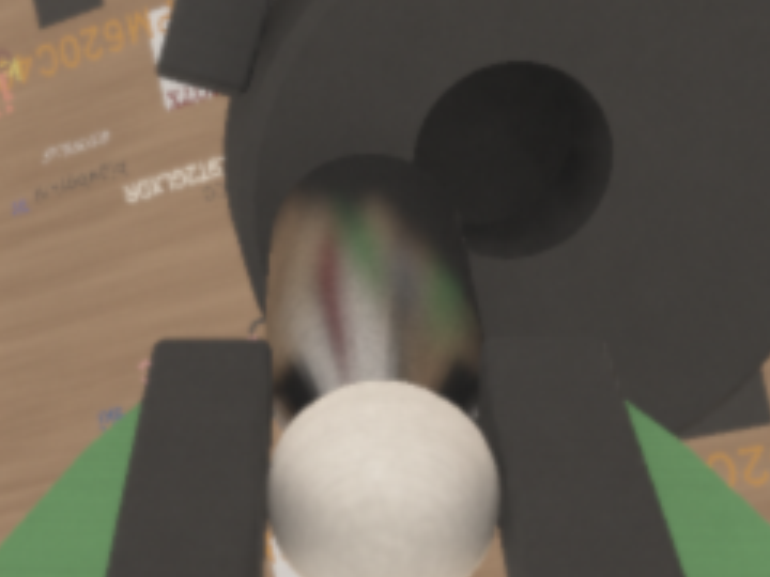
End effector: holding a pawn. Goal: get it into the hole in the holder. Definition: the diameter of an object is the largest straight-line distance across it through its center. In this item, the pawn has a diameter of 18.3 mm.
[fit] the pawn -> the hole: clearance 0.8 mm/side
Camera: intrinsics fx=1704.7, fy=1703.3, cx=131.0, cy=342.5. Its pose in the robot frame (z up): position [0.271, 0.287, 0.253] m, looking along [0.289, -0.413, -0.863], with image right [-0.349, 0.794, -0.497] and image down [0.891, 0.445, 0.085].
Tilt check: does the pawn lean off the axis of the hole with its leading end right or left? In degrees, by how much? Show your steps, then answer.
Leading end at (366, 241)
50 mm back along its center line: (382, 508)
If it were straight, that would be at (467, 406)
The difference has a component of 77.0 px left
At about 14.47 px/mm, that's 77.0 / 14.47 = 5.3 mm
Its rear end leans asin(5.3 / 50) = 6° that way, so its leading end points right
So: Right, 6 deg

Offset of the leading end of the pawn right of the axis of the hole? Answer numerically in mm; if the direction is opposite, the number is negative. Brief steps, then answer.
Leading end at (366, 241), hole at (512, 161)
Gap along the axis ≈ 6.4 mm
Pushed straight in, it lands at (357, 227)
Its miss has a component of 151.8 px left
Scale that way ≈ 10.05 px/mm
Offset = 151.8 / 10.05 = 15.1 mm
So: -15.1

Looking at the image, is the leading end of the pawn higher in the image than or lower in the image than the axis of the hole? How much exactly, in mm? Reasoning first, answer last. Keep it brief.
Leading end at (366, 241), hole at (512, 161)
Gap along the axis ≈ 6.4 mm
Pushed straight in, it lands at (357, 227)
Its miss has a component of 65.8 px down in the image
Scale that way ≈ 9.91 px/mm
Offset = 65.8 / 9.91 = 6.6 mm
So: Lower, 6.6 mm

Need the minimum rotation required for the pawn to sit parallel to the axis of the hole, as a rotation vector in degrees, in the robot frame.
[-3, -9, 6]

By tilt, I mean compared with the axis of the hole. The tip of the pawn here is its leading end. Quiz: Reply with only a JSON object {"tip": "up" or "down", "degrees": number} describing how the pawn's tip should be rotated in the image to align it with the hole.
{"tip": "down", "degrees": 9}

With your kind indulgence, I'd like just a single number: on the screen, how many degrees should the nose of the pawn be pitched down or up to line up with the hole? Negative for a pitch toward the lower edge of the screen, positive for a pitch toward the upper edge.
-9°

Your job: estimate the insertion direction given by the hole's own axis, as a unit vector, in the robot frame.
[0.03, -0.53, -0.85]

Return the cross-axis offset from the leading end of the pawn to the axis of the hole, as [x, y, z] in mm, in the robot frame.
[-11.5, 9.9, -6.5]
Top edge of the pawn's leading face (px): (370, 156)
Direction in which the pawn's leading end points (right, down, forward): [0.10, -0.43, 0.90]
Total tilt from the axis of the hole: 11 deg
